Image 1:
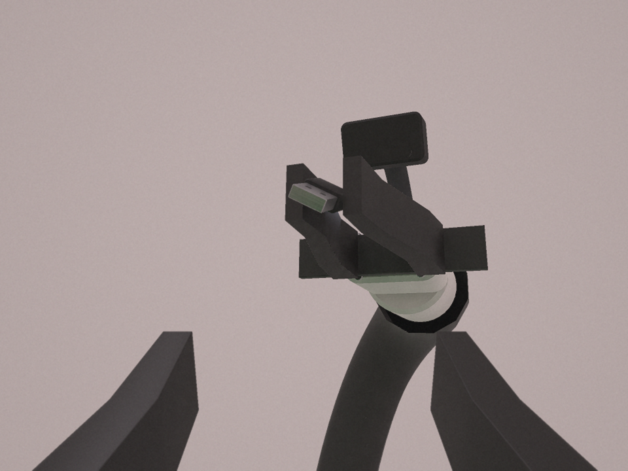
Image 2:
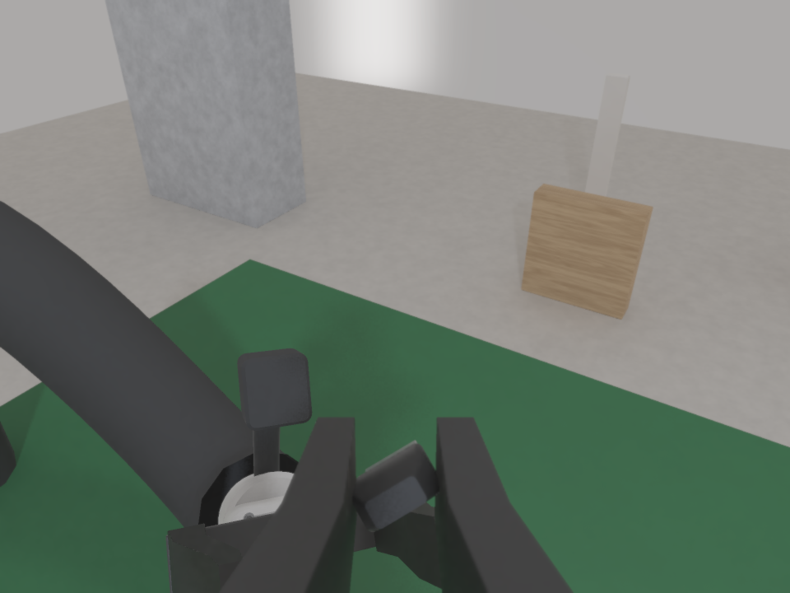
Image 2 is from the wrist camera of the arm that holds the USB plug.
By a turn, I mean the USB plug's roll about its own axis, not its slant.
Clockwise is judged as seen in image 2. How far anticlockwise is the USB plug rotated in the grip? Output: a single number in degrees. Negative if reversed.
30
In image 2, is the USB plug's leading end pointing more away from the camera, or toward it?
Away
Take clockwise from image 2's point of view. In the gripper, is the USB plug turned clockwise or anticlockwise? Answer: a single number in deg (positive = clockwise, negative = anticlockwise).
-30
